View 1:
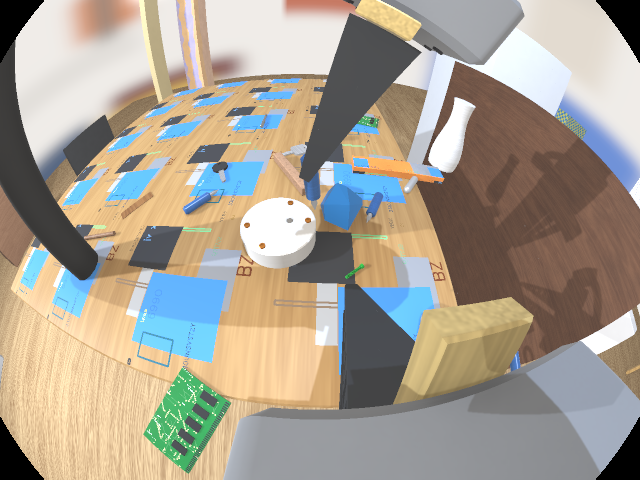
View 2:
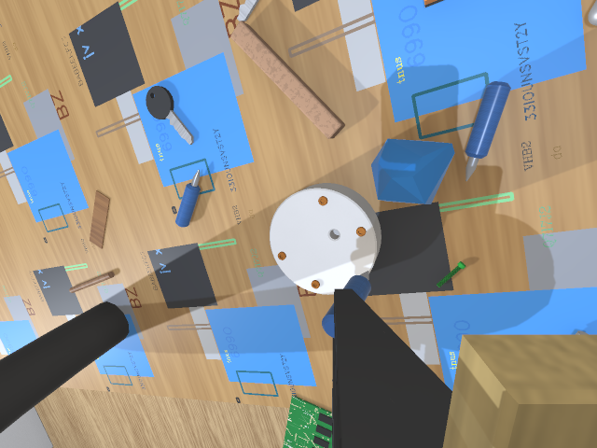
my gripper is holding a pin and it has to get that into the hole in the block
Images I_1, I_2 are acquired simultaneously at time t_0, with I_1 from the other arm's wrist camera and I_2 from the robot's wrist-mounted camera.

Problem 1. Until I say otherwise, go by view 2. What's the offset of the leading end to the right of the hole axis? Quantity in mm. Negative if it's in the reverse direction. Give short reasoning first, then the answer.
Leading end at (368, 271), hole at (334, 235)
Gap along the axis ≈ 29.9 mm
Pushed straight in, it lands at (376, 251)
Its miss has a component of 43.2 px right
Scale that way ≈ 1.59 px/mm
Offset = 43.2 / 1.59 = 27.2 mm
Answer: +27.2

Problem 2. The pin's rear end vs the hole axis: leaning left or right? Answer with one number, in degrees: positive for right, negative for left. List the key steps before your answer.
Leading end at (368, 271)
50 mm back along its center line: (335, 325)
If it were straight, that would be at (347, 321)
The difference has a component of 12.0 px left
At about 2.49 px/mm, that's 12.0 / 2.49 = 4.8 mm
Its rear end leans asin(4.8 / 50) = 6° that way, so its leading end points right
Answer: -6

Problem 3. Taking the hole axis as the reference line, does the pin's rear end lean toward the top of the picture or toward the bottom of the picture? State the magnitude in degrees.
4 degrees down

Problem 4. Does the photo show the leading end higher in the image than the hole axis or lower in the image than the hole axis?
Lower
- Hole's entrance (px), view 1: (289, 219)
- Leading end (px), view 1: (315, 209)
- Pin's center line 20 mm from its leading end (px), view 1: (312, 191)
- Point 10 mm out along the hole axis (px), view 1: (289, 212)
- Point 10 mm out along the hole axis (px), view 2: (329, 239)
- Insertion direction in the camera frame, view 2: [0.36, -0.27, 0.89]
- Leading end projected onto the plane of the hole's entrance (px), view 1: (314, 232)
